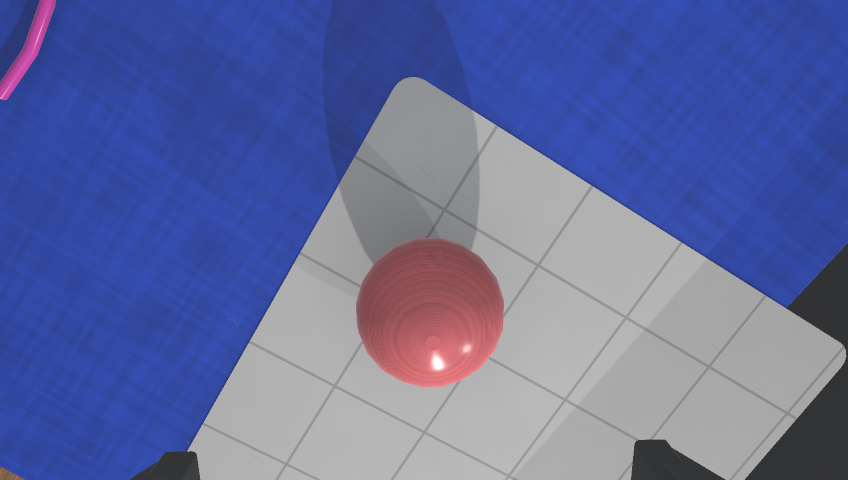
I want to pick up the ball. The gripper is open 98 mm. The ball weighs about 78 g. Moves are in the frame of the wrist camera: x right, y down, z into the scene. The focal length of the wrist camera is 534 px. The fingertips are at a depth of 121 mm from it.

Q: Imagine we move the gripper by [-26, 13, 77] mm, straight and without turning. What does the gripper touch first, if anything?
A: Nothing
